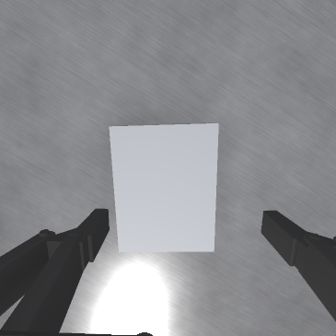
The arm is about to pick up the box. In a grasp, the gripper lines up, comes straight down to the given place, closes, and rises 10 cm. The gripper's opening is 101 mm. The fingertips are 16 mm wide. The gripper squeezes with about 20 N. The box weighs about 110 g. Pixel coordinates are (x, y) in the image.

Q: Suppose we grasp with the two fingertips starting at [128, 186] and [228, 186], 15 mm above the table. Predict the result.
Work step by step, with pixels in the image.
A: Way in: a finger hits the box at [123, 201].
Answer: A finger hits the box on the way in.
